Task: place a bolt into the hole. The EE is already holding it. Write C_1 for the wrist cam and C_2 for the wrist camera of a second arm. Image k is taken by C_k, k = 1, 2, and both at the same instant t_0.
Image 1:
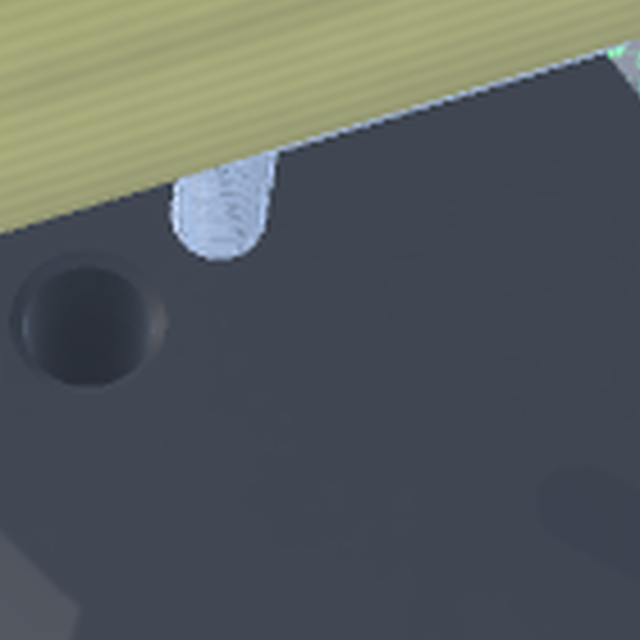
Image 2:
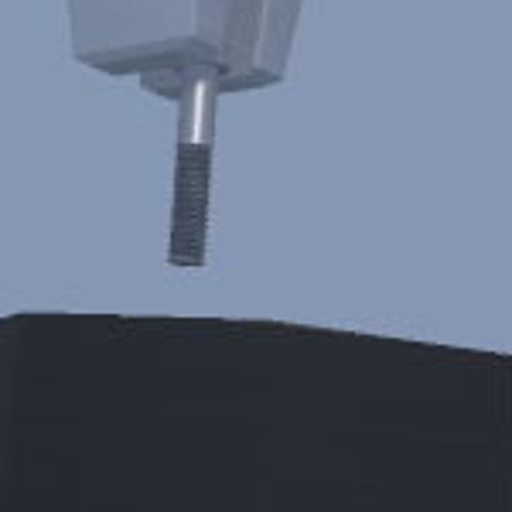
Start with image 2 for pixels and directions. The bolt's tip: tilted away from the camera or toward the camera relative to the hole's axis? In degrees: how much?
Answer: 0°
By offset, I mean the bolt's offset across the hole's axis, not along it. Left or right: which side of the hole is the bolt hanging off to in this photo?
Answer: left
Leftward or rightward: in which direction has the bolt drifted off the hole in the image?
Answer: Leftward
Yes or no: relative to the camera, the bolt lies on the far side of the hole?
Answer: Yes
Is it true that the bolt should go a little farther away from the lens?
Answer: No
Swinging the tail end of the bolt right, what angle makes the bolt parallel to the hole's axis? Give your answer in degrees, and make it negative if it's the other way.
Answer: 0
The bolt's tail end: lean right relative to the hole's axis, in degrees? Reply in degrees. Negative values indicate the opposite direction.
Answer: 0
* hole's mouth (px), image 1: (88, 321)
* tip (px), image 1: (218, 218)
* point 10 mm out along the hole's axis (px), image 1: (93, 172)
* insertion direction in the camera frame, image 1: [0.02, 0.22, 0.98]
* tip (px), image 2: (186, 263)
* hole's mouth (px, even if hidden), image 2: (213, 348)
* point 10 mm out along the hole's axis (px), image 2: (222, 219)
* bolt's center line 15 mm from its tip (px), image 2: (199, 80)
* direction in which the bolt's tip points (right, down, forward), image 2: [-0.11, 0.98, -0.18]
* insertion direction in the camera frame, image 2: [-0.11, 0.98, -0.18]
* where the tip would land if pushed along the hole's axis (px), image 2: (179, 350)
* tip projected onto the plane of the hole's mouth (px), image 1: (206, 316)
